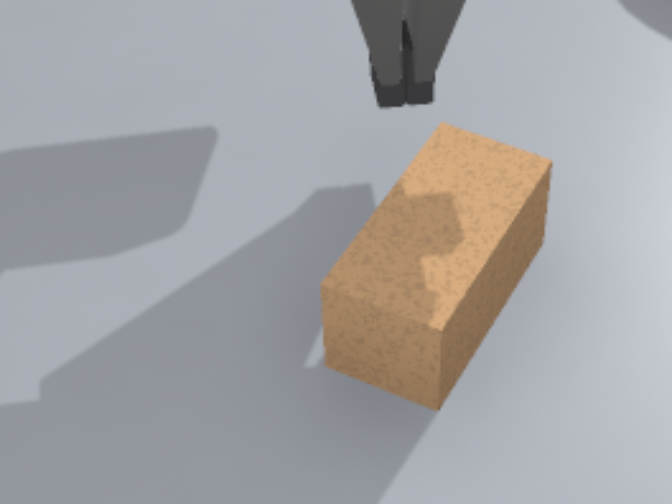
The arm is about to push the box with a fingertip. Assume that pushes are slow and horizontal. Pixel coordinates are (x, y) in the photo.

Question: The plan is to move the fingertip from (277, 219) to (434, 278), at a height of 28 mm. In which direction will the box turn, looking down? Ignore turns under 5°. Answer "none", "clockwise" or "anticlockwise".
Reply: anticlockwise
